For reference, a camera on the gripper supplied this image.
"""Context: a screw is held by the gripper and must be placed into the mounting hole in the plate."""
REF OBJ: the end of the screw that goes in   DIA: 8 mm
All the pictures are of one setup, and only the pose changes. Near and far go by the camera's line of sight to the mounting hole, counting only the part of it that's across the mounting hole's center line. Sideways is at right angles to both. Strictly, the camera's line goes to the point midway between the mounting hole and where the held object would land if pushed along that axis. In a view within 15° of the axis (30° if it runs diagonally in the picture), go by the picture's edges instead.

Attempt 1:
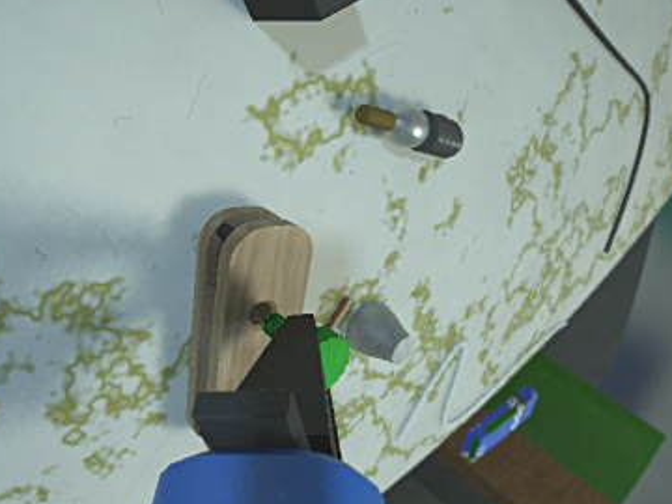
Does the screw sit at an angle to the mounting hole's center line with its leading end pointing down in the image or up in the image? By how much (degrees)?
0°

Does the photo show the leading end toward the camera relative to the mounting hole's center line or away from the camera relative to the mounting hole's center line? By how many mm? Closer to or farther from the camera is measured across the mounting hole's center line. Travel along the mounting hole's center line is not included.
0 mm

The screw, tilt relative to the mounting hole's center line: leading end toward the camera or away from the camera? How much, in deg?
0°

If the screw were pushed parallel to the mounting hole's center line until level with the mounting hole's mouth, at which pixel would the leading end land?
x=262, y=315

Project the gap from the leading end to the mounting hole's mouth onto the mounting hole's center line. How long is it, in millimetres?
5 mm

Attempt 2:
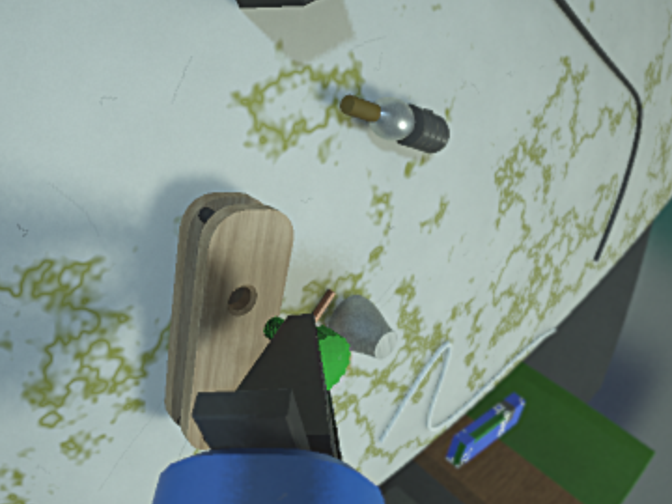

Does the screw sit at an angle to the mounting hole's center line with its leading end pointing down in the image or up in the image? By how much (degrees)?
Down, 2°

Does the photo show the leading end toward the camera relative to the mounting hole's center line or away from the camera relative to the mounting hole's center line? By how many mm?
Away, 8 mm

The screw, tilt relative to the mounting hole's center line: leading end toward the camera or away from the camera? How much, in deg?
Away, 4°

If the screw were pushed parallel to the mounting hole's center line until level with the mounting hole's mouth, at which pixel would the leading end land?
x=255, y=312

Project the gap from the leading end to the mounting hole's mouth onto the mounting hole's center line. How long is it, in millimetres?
11 mm

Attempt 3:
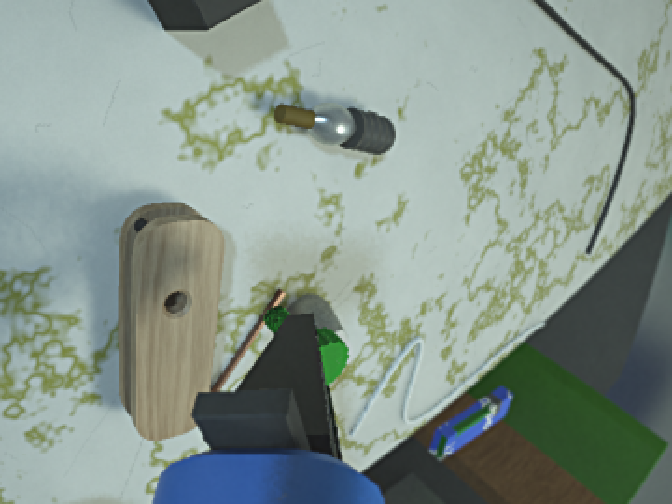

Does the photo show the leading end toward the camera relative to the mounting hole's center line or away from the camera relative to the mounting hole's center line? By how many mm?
Away, 8 mm

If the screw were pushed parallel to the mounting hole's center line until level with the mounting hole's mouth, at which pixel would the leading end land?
x=229, y=276

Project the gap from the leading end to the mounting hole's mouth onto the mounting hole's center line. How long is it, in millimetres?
29 mm

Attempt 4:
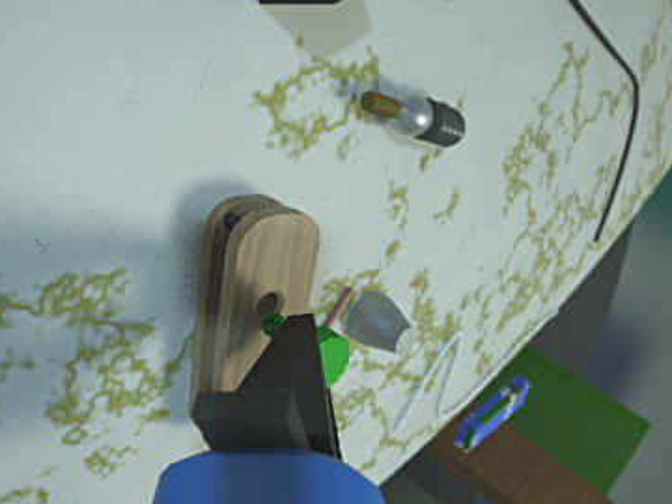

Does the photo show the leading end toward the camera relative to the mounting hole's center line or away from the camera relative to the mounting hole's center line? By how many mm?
Away, 3 mm

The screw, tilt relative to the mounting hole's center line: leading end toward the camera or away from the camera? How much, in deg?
Away, 2°

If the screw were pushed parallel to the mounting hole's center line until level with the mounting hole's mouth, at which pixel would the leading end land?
x=268, y=319

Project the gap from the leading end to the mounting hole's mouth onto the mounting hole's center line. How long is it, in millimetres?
2 mm

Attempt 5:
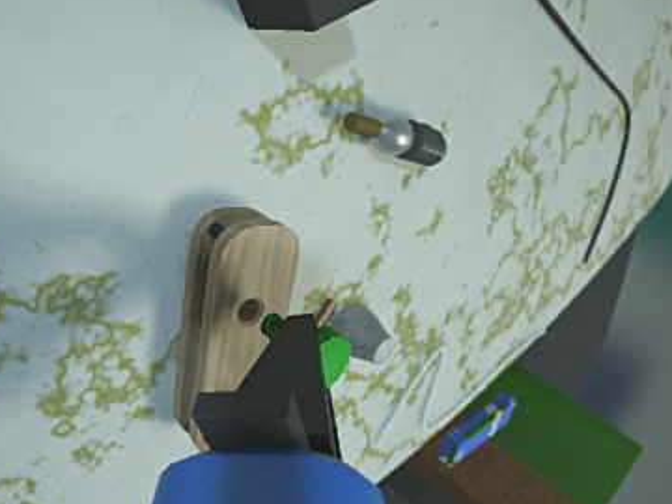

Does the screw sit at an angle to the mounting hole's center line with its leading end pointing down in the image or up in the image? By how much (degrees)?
Down, 1°

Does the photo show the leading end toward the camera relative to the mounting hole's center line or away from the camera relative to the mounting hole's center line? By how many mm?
Toward, 3 mm

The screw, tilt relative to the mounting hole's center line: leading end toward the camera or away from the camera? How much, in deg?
Toward, 2°

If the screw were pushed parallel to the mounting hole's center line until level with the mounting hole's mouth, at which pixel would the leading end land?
x=248, y=306

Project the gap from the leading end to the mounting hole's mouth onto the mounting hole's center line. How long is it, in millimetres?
12 mm

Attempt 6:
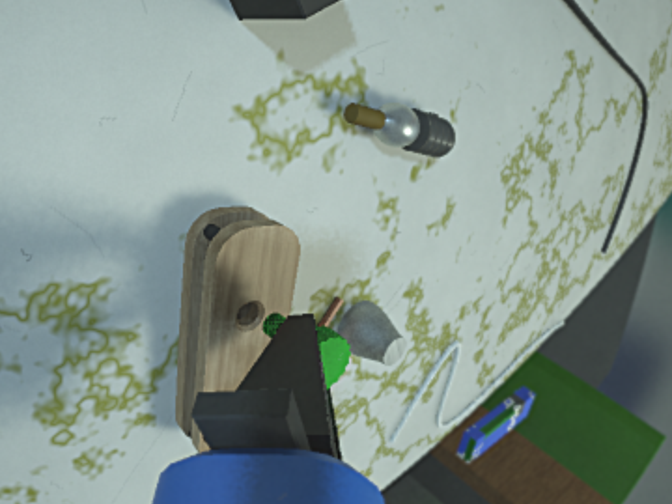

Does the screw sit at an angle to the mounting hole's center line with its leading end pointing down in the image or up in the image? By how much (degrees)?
0°

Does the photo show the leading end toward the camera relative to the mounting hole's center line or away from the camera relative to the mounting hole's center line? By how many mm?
Away, 3 mm

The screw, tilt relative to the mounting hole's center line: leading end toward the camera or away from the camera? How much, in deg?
0°

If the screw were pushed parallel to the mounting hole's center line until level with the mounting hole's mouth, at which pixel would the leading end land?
x=260, y=313

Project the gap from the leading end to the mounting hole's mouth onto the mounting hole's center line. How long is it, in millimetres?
7 mm

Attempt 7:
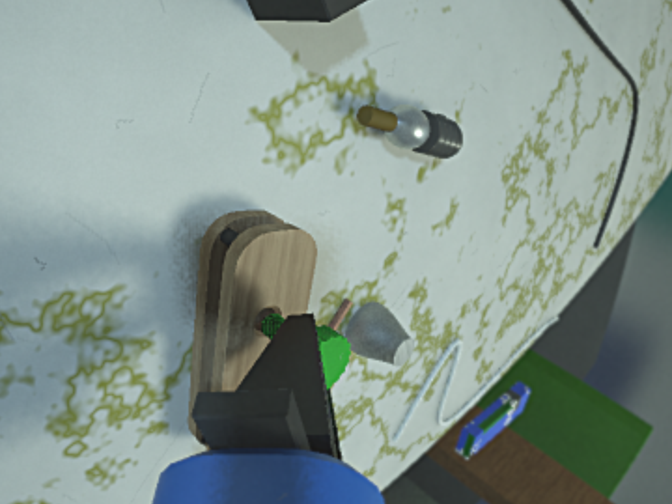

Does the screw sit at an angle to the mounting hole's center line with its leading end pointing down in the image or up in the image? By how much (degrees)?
0°

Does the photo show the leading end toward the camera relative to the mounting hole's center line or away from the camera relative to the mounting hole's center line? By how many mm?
0 mm

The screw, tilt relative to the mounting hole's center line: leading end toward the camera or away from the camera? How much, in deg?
0°

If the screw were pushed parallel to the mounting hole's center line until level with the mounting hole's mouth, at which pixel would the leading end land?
x=267, y=321

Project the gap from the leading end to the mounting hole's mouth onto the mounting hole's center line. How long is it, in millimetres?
2 mm

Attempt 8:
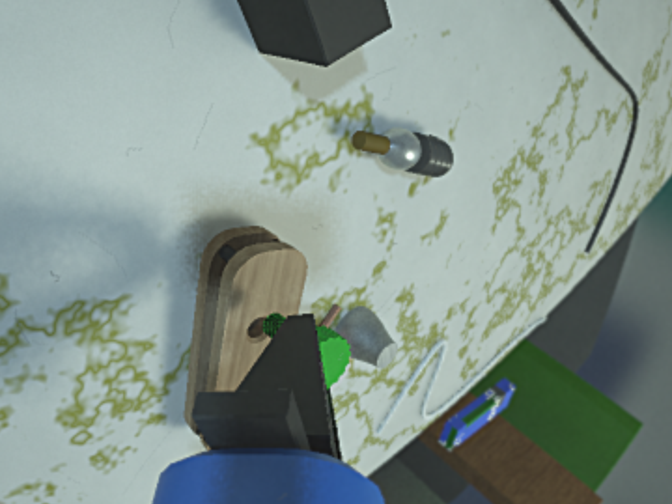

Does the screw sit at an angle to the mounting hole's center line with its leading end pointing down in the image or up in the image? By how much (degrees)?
Down, 1°

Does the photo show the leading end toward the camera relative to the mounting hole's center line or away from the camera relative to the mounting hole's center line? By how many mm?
Toward, 12 mm

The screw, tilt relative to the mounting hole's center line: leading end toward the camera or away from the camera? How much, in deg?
Away, 4°

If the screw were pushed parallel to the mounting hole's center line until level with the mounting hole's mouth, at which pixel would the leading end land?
x=251, y=304

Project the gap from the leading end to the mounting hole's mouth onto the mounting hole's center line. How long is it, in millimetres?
12 mm
